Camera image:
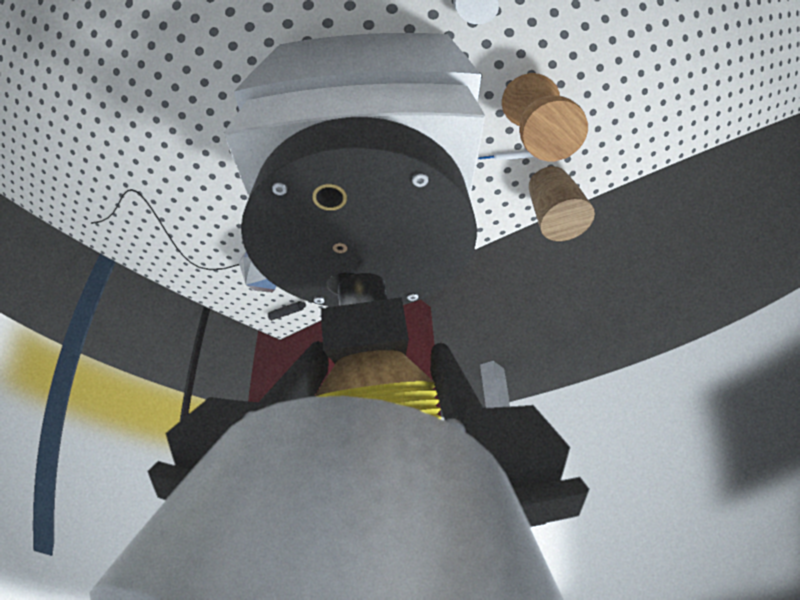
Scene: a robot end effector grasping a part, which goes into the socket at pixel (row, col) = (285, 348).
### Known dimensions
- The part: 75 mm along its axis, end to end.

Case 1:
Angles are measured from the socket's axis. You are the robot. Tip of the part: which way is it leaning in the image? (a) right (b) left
b

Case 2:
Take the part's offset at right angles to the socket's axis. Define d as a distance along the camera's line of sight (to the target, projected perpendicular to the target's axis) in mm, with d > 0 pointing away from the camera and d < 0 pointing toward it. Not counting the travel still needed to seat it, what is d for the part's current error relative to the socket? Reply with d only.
-21.7

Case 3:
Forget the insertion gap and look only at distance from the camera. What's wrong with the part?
Too close to the camera.

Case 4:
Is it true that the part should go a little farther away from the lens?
Yes

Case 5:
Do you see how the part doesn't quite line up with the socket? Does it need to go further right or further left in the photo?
It needs to go further left.

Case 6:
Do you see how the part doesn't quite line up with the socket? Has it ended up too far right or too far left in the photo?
It's ended up too far right.

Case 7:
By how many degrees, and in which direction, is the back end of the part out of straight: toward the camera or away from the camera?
8°, away from the camera
